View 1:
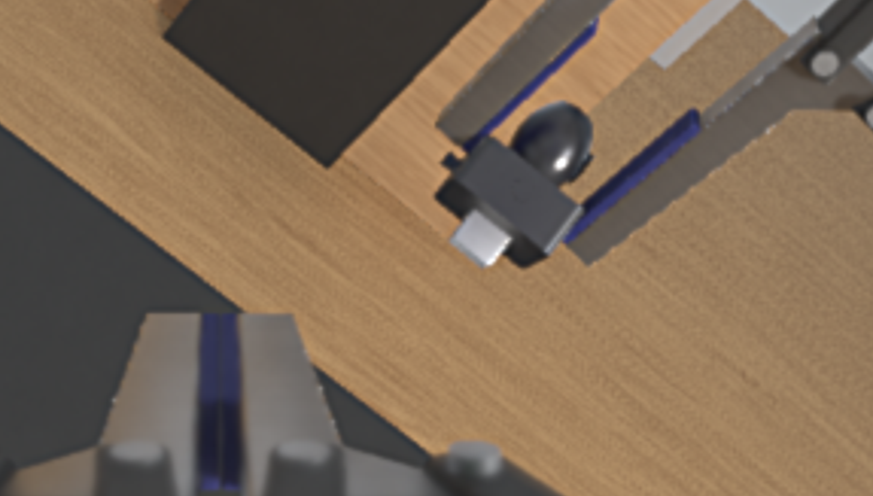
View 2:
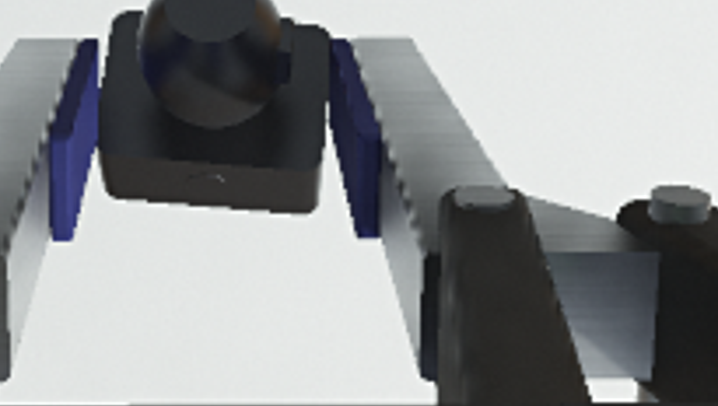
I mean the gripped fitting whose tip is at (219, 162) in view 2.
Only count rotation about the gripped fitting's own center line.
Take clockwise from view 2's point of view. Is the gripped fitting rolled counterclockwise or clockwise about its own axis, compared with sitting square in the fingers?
Clockwise
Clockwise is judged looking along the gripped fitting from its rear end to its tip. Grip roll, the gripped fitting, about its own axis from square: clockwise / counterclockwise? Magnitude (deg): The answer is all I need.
6° clockwise
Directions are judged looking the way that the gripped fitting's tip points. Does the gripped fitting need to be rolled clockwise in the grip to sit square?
No
